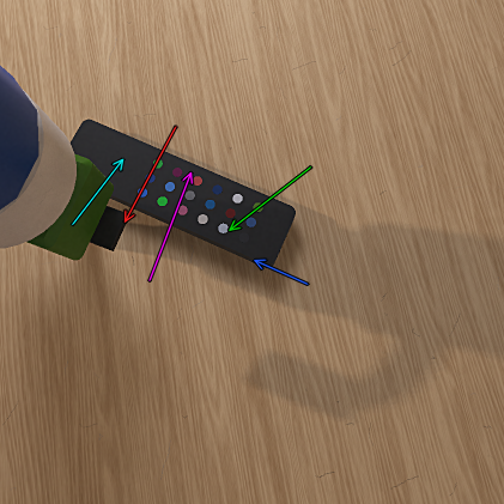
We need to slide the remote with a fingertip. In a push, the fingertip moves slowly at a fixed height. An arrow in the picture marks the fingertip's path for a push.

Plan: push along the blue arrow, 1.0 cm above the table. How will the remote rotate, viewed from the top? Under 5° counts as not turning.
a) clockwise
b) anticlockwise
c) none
c
